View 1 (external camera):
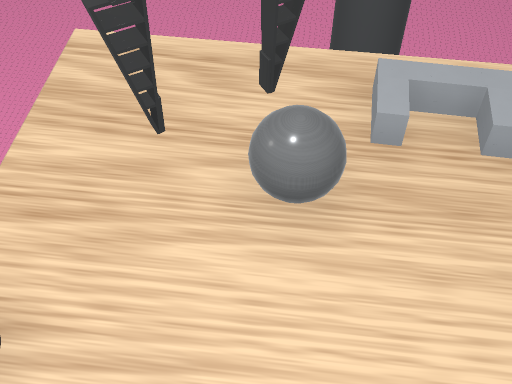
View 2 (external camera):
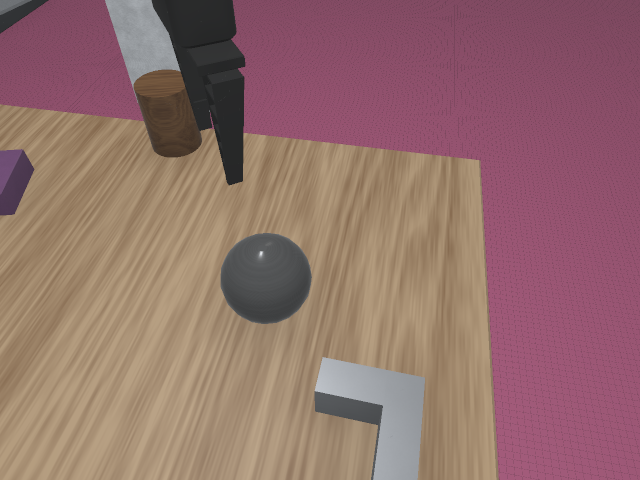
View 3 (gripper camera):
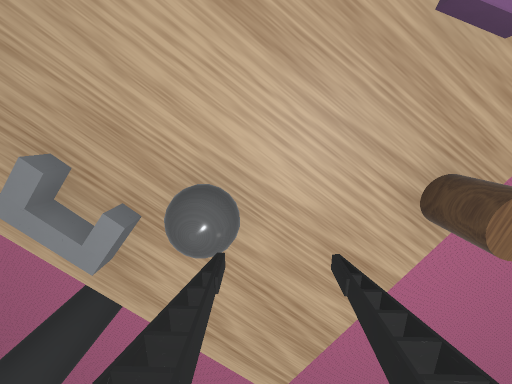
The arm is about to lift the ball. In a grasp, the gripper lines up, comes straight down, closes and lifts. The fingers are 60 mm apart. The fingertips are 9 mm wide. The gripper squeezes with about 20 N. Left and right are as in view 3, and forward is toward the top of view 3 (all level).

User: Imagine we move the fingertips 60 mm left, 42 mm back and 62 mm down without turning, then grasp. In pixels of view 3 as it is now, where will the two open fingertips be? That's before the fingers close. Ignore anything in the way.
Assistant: [170, 263] and [238, 264]

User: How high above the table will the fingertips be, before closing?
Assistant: 39 mm

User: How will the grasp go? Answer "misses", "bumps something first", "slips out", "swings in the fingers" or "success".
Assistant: misses
